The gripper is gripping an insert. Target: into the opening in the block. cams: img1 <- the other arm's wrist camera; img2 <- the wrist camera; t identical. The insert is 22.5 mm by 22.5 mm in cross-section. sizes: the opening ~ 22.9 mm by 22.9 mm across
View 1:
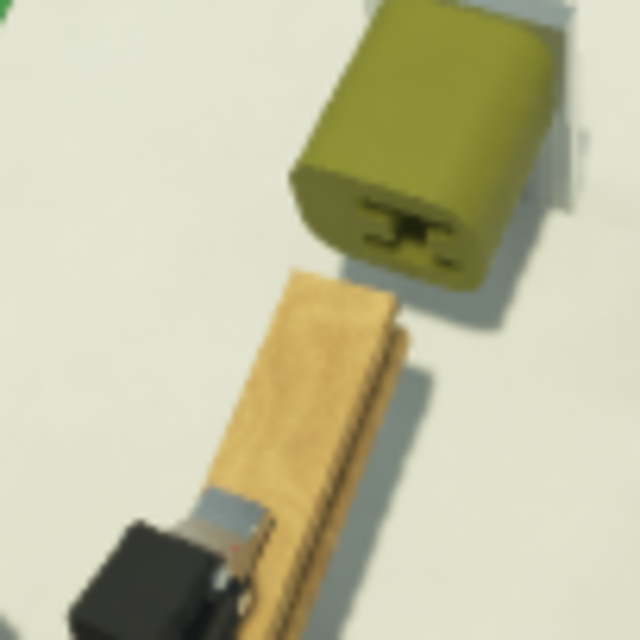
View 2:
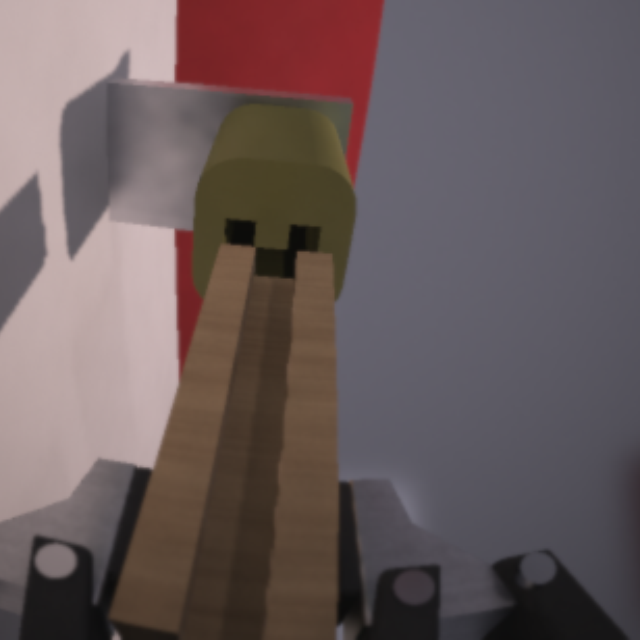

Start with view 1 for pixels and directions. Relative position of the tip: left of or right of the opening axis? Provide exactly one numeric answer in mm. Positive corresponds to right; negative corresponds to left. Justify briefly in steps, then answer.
Tip at [353, 305], opening at [408, 238]
Gap along the axis ≈ 18.9 mm
Pushed straight in, it lands at [389, 230]
Its miss has a component of 21.5 px left
Scale that way ≈ 4.69 px/mm
Offset = 21.5 / 4.69 = 4.6 mm
=> -4.6

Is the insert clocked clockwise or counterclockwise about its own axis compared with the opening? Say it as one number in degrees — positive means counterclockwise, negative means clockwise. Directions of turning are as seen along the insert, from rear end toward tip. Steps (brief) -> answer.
Across its tip, its midline runs from [305, 291] to [403, 319]
Matched to the opening, that would run from [304, 290] to [404, 319]
So it's rolled about 1° counterclockwise
=> +1

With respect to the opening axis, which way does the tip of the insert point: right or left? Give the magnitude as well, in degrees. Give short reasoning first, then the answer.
Tip at [353, 305]
30 mm back along its center line: [302, 435]
If it were straight, that would be at [295, 431]
The difference has a component of 8.2 px right
At about 5.0 px/mm, that's 8.2 / 5.0 = 1.6 mm
Its rear end leans asin(1.6 / 30) = 3° that way, so its tip points left
=> 3 degrees left

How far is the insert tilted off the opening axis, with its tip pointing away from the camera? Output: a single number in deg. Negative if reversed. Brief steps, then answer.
If it were straight, the insert would be seen about 69° from end-on
It's seen about 70° from end-on
Its rear end leans 70 - 69 = 1° away from the camera, so its tip points towards the camera
=> -1

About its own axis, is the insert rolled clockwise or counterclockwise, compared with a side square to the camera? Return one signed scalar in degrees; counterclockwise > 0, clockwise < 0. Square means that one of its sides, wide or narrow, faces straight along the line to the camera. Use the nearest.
+19
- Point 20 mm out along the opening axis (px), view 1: [372, 318]
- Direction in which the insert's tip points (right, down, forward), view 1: [0.29, -0.82, 0.49]
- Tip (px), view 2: [272, 293]
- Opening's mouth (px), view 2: [268, 263]
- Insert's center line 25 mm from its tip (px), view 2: [261, 378]
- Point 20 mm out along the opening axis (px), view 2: [265, 312]
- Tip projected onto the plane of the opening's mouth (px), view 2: [274, 248]
